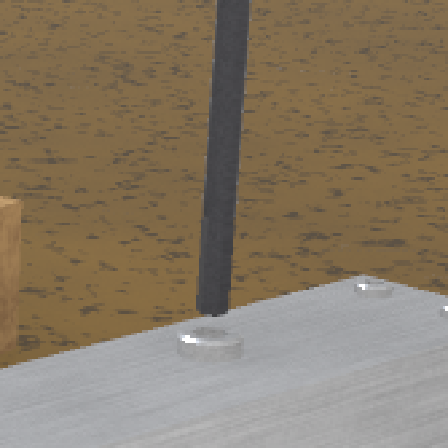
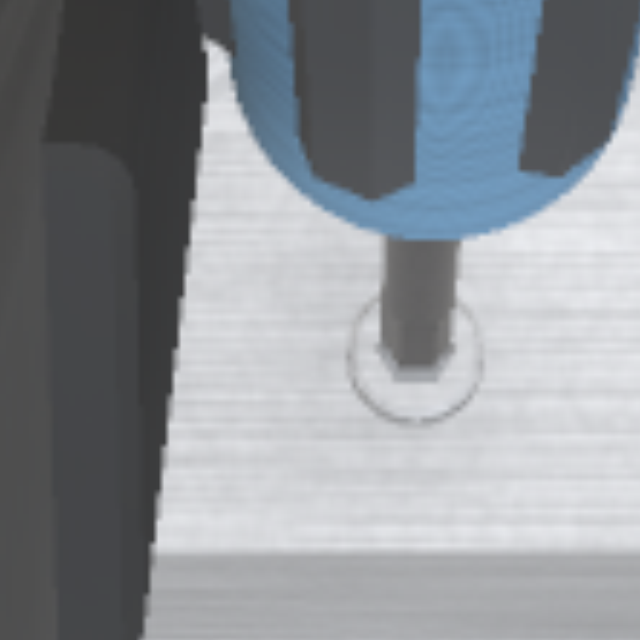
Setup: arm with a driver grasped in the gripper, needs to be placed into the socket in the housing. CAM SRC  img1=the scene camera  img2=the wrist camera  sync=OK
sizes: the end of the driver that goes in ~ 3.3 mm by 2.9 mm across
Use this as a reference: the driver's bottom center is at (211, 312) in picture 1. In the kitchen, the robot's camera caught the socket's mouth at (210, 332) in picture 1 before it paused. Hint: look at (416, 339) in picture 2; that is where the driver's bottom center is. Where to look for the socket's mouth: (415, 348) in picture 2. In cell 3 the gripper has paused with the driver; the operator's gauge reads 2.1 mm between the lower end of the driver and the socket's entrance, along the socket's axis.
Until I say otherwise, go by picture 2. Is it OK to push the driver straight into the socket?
Yes. It's lined up and straight, so push it straight in.
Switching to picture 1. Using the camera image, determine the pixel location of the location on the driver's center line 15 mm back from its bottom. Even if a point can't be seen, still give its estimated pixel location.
(222, 165)
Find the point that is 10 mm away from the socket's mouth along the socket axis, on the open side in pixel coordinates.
(216, 235)
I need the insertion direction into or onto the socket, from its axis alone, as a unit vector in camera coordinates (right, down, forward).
[-0.02, 0.95, 0.32]
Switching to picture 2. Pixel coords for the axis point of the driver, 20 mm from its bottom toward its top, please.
(421, 234)
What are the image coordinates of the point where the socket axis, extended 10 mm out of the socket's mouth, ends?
(418, 301)
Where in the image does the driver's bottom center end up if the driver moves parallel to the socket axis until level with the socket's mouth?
(415, 348)
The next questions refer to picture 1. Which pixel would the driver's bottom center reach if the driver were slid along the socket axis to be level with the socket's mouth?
(210, 332)
